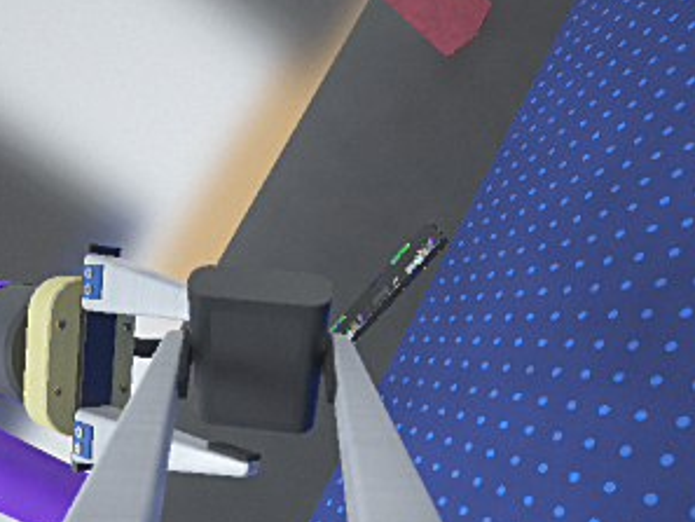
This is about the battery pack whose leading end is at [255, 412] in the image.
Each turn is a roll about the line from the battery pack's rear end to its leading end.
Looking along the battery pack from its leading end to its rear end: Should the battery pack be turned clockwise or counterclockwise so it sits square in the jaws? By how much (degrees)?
clockwise, 6.3°
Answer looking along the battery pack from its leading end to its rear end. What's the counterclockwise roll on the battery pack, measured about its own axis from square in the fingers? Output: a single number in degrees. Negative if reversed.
6.3
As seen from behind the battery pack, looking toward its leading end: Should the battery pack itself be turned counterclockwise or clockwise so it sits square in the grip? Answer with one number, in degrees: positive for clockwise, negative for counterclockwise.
-6.3
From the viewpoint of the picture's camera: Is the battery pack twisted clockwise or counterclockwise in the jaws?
clockwise
